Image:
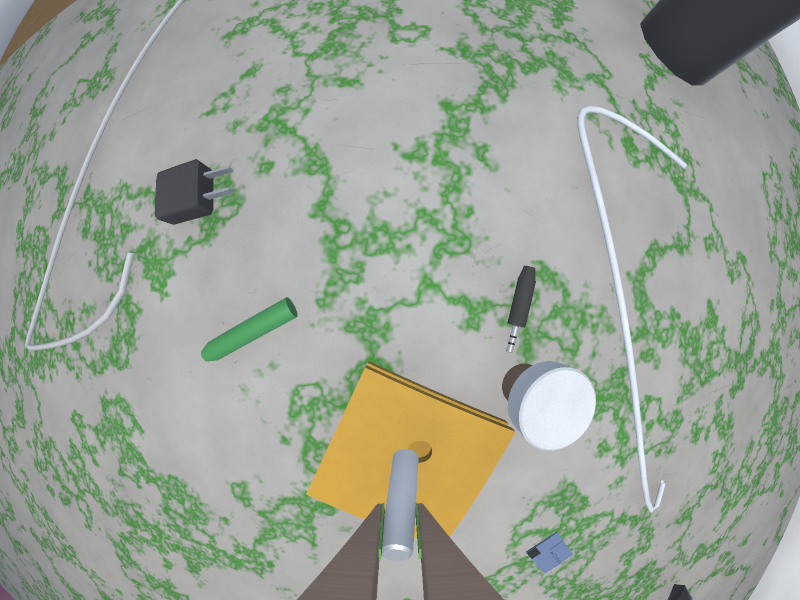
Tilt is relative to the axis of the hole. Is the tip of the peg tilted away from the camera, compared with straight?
No
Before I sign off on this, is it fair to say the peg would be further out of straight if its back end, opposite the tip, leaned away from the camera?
Yes
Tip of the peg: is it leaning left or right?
Right.
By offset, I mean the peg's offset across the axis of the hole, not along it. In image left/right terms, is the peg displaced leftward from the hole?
Yes
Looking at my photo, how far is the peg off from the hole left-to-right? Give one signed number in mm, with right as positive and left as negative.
-6.5 mm
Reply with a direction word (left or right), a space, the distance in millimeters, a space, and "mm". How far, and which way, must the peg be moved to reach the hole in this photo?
right 6.5 mm
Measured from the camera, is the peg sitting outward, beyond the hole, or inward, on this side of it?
Inward
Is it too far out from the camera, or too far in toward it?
Too far in toward the camera, 2.4 mm.
